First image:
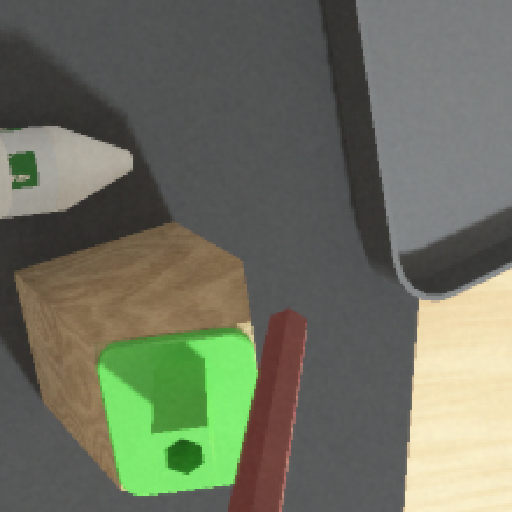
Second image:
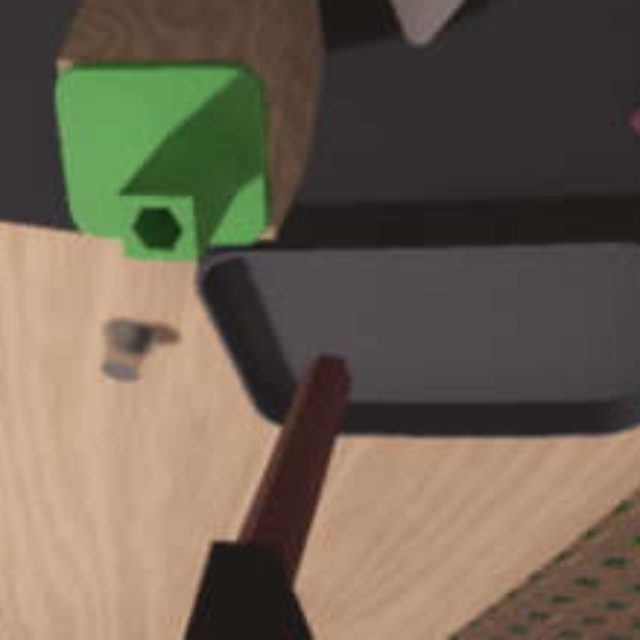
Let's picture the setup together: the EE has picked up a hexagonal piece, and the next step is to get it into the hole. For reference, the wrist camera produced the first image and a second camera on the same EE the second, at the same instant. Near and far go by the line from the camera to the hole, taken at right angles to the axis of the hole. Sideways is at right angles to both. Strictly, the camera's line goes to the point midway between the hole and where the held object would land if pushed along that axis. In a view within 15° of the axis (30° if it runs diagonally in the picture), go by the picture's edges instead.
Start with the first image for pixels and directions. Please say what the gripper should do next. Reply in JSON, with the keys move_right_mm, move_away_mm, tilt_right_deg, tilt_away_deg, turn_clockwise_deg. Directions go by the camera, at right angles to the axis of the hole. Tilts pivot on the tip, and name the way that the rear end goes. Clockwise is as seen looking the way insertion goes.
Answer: {"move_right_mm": -25.7, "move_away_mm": 32.5, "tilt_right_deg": 10, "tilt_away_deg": 1, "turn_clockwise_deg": -9}
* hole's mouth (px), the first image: [184, 456]
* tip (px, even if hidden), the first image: [288, 325]
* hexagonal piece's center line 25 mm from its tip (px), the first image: [278, 382]
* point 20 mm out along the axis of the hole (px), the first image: [184, 508]
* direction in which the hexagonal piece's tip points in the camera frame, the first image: [0.13, -0.42, 0.90]
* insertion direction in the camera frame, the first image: [-0.05, -0.42, 0.91]
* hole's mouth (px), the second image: [157, 228]
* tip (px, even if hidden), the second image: [329, 373]
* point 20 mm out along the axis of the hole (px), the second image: [122, 279]
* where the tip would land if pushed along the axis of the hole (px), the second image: [331, 364]
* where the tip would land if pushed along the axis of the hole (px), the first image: [286, 319]
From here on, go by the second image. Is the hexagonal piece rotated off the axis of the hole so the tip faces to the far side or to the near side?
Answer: far side
